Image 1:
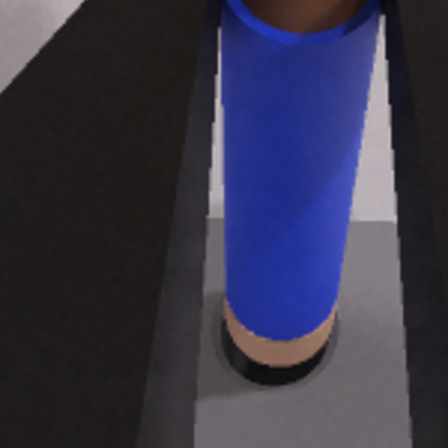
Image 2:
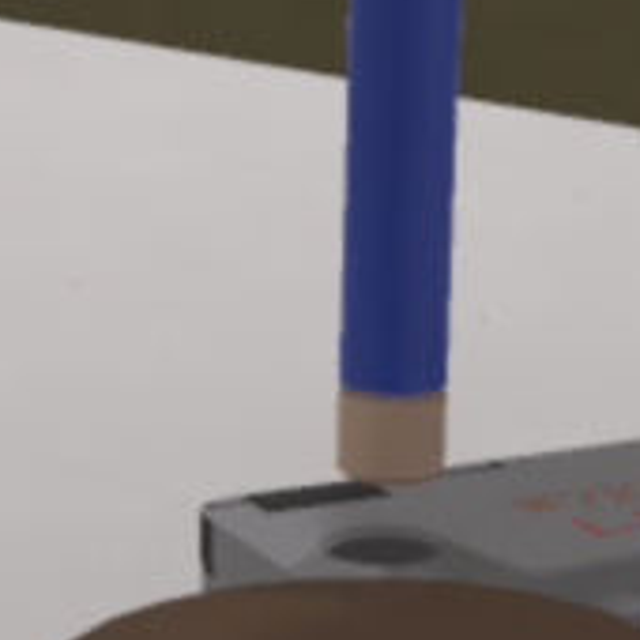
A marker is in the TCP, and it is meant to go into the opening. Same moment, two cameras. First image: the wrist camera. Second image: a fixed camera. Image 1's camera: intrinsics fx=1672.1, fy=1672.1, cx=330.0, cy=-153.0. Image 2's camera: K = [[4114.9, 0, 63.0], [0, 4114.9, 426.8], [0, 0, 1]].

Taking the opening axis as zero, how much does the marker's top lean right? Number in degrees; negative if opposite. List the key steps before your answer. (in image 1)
Lower end at [279, 314]
50 mm back along its center line: [291, 150]
If it were straight, that would be at [273, 122]
The difference has a component of 16.3 px right
At about 10.56 px/mm, that's 16.3 / 10.56 = 1.5 mm
Its top leans asin(1.5 / 50) = 2° that way, so its lower end points left
So: +2
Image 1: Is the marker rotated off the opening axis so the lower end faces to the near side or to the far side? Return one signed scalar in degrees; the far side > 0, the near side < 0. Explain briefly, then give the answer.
If it were straight, the marker would be seen about 21° from end-on
It's seen about 17° from end-on
Its top leans 21 - 17 = 4° to the near side, so its lower end points to the far side
So: +4
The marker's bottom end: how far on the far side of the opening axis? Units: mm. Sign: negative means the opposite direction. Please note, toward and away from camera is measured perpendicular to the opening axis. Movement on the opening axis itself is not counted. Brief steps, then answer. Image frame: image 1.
Image 1: lower end at [279, 314], opening at [274, 328]
Image 2: lower end at [389, 474], opening at [383, 544]
Let g be the gap along the axis, d the offset away from image 1's camera, and s the offset to the right in image 1
s ≈ 0.7 mm
In image 1 it looks 1.6 mm out along the axis: 0.34 g + 0.94 d = 1.6
In image 2 it looks 8.3 mm out along the axis: 0.95 g - 0.15 d + 0.26 s = 8.3
Solving: g = 8.3 mm, d = -1.3 mm
So: -1.3
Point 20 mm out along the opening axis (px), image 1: [272, 266]
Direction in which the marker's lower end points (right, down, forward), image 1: [-0.05, 0.54, 0.84]
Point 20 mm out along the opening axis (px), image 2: [382, 382]
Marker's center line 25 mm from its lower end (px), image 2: [396, 267]
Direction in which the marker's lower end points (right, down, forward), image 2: [-0.01, 0.98, 0.22]
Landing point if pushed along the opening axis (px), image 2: [390, 541]
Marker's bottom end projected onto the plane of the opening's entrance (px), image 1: [280, 338]
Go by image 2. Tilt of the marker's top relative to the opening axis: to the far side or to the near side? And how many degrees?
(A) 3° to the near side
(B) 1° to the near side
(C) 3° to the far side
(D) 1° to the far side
C
